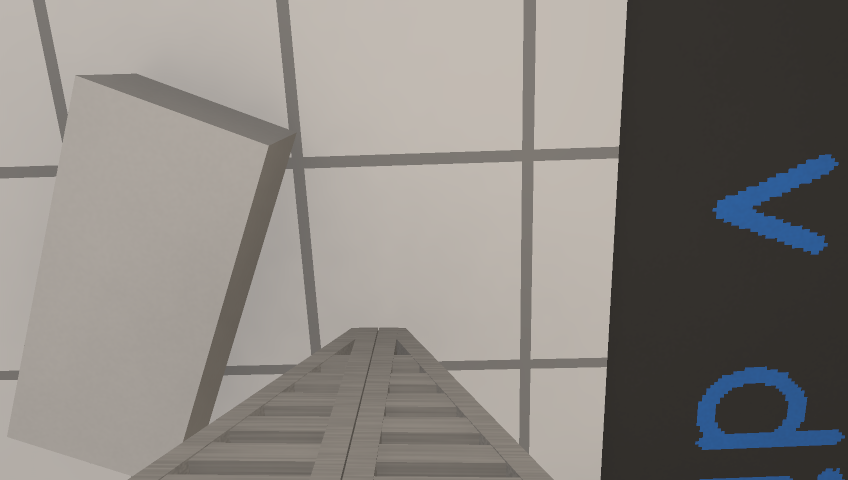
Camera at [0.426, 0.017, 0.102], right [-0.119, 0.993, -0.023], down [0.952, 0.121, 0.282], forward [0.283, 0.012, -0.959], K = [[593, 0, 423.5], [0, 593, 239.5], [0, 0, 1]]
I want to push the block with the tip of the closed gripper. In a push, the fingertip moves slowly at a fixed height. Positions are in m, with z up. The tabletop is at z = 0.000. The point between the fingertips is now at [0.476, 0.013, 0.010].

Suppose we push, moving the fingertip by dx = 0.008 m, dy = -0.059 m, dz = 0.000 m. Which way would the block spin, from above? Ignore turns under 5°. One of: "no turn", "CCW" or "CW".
CW
